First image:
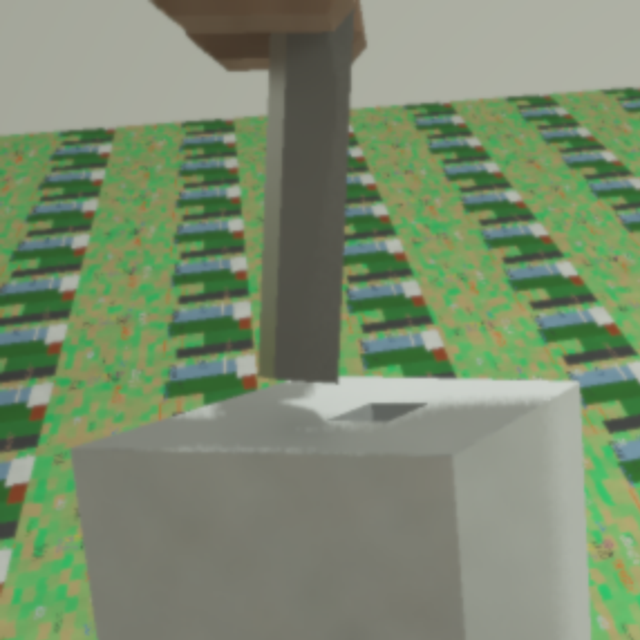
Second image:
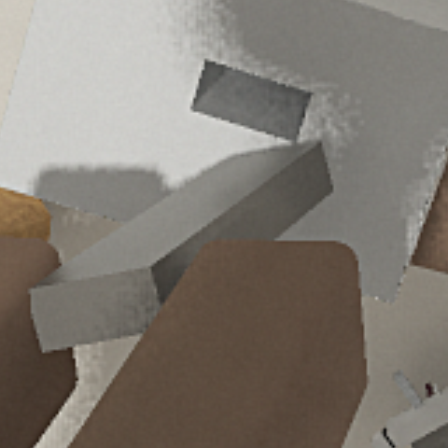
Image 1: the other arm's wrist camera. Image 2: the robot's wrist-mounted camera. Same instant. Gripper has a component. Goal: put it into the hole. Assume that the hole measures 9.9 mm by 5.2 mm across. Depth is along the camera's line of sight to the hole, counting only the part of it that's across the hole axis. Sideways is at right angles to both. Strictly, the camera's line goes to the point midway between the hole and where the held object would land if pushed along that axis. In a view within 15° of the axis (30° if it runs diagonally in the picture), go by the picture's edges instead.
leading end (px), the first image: x=297, y=380
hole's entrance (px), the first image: x=379, y=411
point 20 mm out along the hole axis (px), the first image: x=359, y=172
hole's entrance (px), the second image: x=251, y=101
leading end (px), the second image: x=278, y=175
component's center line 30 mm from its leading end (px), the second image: x=126, y=287
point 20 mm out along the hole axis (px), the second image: x=188, y=186
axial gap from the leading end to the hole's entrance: 3.3 mm
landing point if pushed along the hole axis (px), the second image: x=286, y=161
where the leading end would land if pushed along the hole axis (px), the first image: x=301, y=419
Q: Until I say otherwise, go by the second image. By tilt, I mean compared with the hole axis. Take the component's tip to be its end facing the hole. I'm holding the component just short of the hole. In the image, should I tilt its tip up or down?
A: Up
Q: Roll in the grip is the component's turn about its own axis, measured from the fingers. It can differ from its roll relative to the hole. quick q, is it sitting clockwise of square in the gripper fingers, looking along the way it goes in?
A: no
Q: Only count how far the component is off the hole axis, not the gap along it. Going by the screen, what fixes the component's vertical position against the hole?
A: Bring it higher
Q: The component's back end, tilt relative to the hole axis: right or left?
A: left
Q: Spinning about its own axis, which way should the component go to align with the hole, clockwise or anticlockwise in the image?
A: It should go clockwise.
